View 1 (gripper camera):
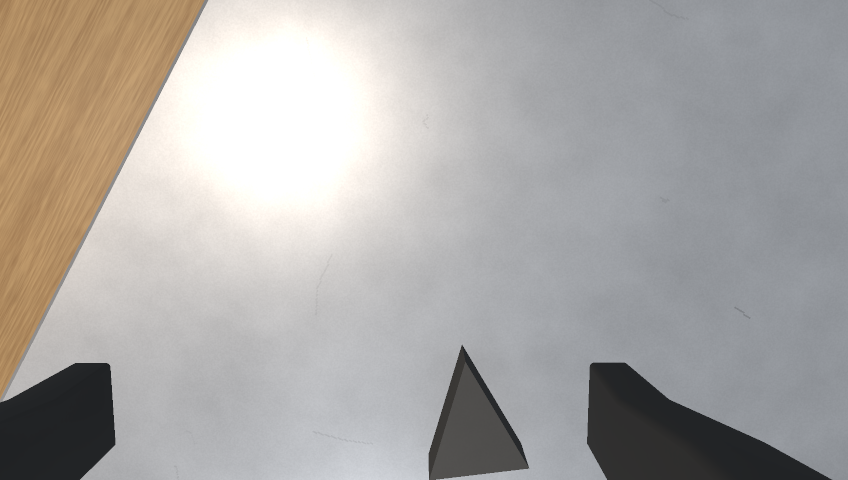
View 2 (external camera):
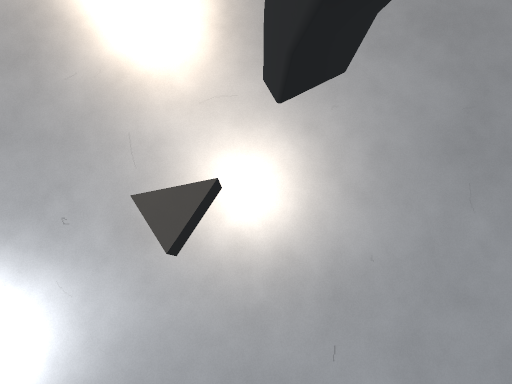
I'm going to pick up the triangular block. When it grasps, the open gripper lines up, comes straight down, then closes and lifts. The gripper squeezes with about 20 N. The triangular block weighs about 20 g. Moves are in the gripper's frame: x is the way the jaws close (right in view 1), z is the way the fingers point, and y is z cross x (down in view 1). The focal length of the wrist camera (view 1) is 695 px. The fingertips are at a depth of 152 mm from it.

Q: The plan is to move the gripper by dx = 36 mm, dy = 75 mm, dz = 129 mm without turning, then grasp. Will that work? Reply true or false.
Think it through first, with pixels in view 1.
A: Open fingertips: [345, 459] and [594, 458]
Their height above the table: 11 mm
Way in: clear.
The fingers overlap it by 12 mm from their tips.
Width at the pads: 39 mm
Once gripped, the pads press on it head-on.
Weight: about 20 g
Center of mass: [472, 425], 13 mm horizontally from the middle of where it's gripped
The pads can hold that.
Answer: true

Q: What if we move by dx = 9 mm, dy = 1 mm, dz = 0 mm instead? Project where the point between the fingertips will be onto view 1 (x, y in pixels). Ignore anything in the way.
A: [390, 408]

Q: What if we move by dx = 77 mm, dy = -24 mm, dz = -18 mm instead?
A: [749, 320]

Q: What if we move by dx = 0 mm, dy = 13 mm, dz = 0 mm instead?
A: [351, 460]

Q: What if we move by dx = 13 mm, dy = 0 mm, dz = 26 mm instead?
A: [412, 365]

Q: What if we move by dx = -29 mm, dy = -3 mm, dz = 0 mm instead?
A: [219, 393]

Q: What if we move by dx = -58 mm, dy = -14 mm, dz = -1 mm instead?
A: [78, 345]

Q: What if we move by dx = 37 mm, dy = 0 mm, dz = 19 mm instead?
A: [507, 376]
